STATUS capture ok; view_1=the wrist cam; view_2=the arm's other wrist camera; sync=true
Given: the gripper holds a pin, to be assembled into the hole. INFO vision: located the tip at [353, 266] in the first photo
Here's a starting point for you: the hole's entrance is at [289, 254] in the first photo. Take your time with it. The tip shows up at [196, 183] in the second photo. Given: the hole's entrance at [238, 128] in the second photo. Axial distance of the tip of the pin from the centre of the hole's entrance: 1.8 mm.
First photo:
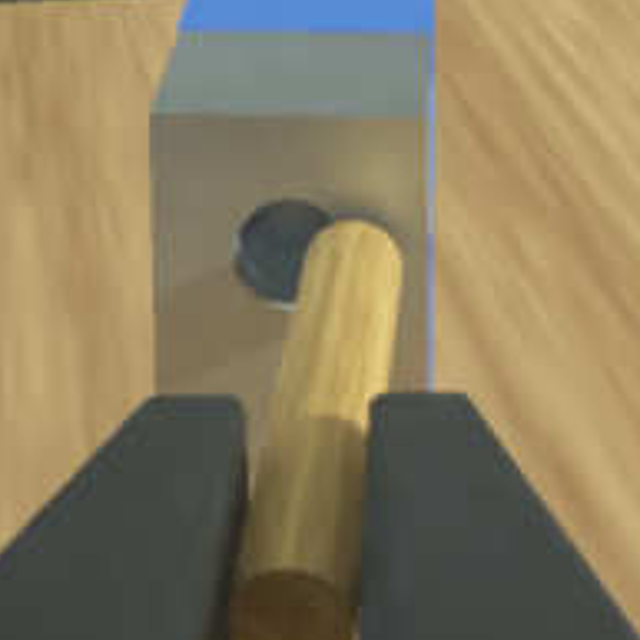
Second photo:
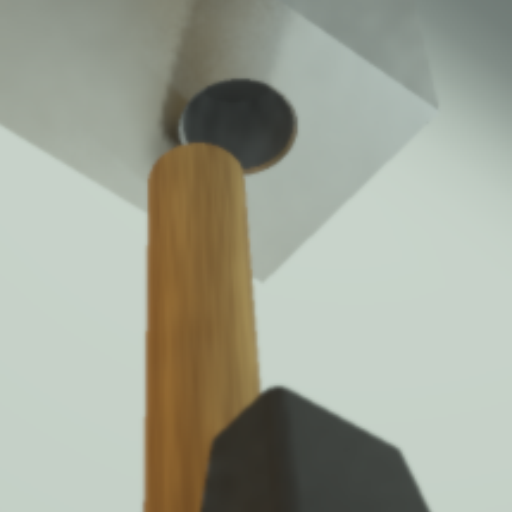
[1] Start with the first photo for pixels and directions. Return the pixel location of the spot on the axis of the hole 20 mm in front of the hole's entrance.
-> [270, 372]
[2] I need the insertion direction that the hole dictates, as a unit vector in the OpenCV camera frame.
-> [0.04, -0.22, 0.97]
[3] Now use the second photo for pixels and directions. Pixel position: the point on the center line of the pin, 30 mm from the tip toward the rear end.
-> [205, 468]
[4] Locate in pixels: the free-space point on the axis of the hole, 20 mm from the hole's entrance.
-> [246, 301]
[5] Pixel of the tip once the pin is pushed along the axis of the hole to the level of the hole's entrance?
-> [196, 169]
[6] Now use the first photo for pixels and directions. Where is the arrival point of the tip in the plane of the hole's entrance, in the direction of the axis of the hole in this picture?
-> [354, 256]
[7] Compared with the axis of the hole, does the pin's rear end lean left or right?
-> left
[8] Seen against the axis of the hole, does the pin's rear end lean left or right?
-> left
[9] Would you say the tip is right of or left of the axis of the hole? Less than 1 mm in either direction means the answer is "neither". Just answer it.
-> right
